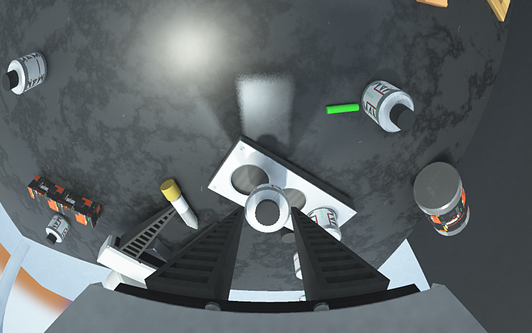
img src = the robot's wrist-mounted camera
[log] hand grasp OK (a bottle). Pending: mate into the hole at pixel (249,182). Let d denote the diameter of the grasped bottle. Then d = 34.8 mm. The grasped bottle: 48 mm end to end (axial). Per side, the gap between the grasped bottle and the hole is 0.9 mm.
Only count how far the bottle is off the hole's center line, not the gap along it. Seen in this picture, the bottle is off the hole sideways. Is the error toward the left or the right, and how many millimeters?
Toward the right, 17 mm
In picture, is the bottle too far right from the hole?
Yes
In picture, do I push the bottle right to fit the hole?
No
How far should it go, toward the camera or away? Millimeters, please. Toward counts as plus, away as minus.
+7 mm
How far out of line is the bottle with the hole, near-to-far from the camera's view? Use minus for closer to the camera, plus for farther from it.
+7 mm
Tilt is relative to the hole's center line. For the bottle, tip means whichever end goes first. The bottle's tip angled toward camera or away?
away
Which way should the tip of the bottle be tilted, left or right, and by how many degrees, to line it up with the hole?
Left, 2.2 degrees
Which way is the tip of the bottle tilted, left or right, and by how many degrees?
Right, 2.2 degrees
